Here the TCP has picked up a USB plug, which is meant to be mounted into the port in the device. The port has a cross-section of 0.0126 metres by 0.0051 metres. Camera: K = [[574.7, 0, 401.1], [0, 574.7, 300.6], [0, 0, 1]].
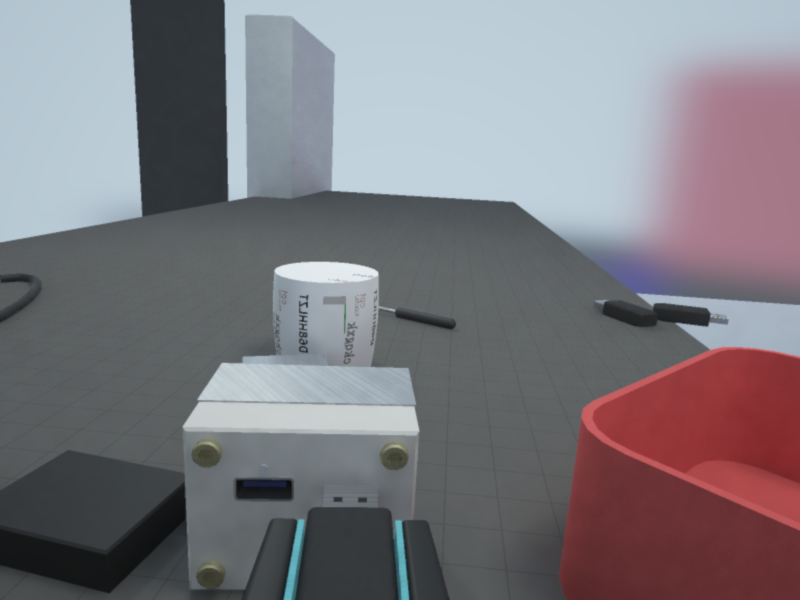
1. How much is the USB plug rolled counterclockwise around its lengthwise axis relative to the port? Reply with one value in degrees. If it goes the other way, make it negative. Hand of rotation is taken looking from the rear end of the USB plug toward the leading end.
0
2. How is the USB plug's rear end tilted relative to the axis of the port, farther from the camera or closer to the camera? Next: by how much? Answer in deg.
farther, 1°
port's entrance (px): x=264, y=489
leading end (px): x=350, y=493
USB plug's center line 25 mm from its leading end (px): x=347, y=573
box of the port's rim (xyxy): [235, 479, 291, 499]
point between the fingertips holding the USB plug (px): x=349, y=548
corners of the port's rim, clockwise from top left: x=235, y=479, x=291, y=479, x=291, y=499, x=236, y=498
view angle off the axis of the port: 33°
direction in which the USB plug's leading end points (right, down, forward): [-0.07, -0.26, 0.96]
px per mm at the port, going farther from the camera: 3.9
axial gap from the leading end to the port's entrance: 3 mm
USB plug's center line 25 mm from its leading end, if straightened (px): x=347, y=571
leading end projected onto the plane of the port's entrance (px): x=350, y=486
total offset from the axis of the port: 20 mm
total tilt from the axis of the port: 1°
